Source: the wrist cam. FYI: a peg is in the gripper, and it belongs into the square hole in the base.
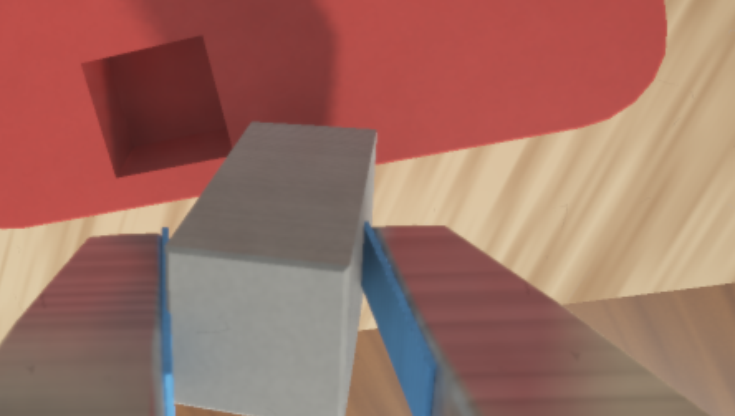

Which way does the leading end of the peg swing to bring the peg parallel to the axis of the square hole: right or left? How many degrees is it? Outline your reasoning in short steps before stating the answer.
Leading end at (311, 182)
30 mm back along its center line: (272, 286)
If it were straight, that would be at (309, 305)
The difference has a component of 40.2 px left
At about 10.52 px/mm, that's 40.2 / 10.52 = 3.8 mm
Its back end leans asin(3.8 / 30) = 7° that way, so its leading end points right
Answer: left, 7°
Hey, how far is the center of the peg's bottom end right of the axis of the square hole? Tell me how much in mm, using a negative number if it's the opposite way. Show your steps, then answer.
Leading end at (311, 182), square hole at (157, 109)
Gap along the axis ≈ 5.9 mm
Pushed straight in, it lands at (311, 165)
Its miss has a component of 163.6 px right
Scale that way ≈ 7.34 px/mm
Offset = 163.6 / 7.34 = 22.3 mm
Answer: 22.3
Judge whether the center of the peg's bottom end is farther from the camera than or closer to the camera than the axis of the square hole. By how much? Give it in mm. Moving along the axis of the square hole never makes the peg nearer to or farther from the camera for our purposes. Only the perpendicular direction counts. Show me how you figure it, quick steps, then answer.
Leading end at (311, 182), square hole at (157, 109)
Gap along the axis ≈ 5.9 mm
Pushed straight in, it lands at (311, 165)
Its miss has a component of 14.1 px farther from the camera
Scale that way ≈ 6.81 px/mm
Offset = 14.1 / 6.81 = 2.1 mm
Answer: farther, 2.1 mm
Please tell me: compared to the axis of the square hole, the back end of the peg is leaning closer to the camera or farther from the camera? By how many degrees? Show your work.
If it were straight, the peg would be seen about 23° from end-on
It's seen about 21° from end-on
Its back end leans 23 - 21 = 2° closer to the camera, so its leading end points farther from the camera
Answer: closer, 2°
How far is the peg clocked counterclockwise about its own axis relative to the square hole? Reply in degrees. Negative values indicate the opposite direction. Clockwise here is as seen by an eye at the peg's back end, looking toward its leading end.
-14
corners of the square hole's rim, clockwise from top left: (80, 63), (202, 34), (234, 155), (115, 178)
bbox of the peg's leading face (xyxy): [254, 124, 373, 240]
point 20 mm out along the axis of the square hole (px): (127, 164)
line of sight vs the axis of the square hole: 21°
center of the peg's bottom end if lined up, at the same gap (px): (149, 123)
